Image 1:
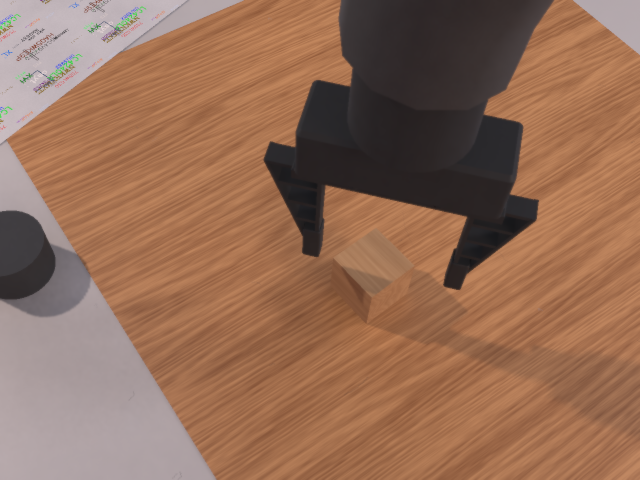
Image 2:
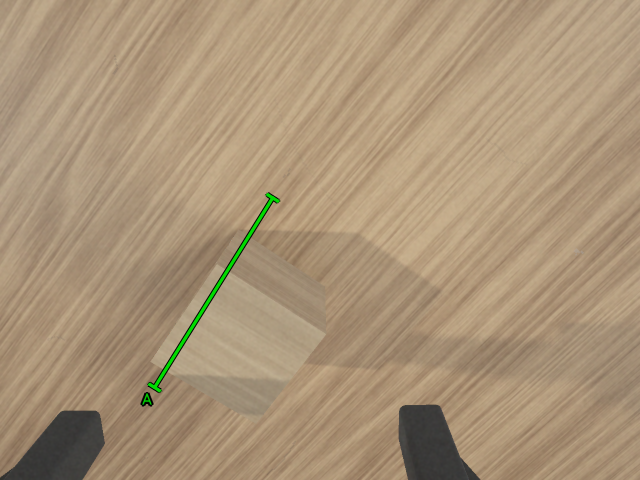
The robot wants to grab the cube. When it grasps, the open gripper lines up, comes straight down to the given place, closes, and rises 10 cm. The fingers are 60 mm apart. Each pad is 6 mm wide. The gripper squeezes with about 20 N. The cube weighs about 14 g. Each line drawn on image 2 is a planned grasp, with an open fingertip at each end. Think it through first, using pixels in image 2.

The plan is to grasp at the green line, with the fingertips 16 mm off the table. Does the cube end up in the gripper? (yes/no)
Open fingertips: (154, 387) and (272, 197)
Way in: clear.
The fingers overlap it by 13 mm from their tips.
Width at the pads: 28 mm
Once gripped, the pads press on it head-on.
Weight: about 14 g
Center of mass: (246, 320), 11 mm horizontally from the middle of where it's gripped
The pads can hold that.
Answer: yes
